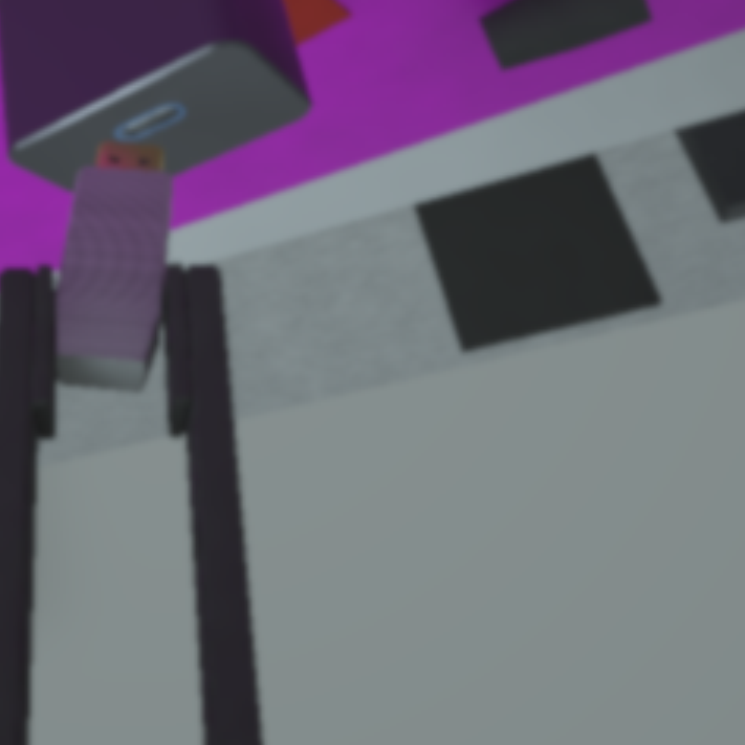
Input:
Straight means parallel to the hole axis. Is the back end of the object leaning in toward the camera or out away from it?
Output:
toward
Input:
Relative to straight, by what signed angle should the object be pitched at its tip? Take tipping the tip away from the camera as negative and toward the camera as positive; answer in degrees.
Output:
+18°
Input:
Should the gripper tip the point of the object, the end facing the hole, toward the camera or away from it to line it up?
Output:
Toward the camera
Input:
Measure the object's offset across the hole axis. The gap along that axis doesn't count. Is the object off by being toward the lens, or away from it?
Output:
Toward the lens, 2.0 mm.
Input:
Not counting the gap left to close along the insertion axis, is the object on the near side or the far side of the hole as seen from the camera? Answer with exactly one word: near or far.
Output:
near
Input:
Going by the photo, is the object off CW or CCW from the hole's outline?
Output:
It's off 36° CW.
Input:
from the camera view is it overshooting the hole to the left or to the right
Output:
to the left
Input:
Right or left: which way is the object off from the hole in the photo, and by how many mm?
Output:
Left, 2.9 mm
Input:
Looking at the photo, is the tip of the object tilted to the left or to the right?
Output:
To the right.
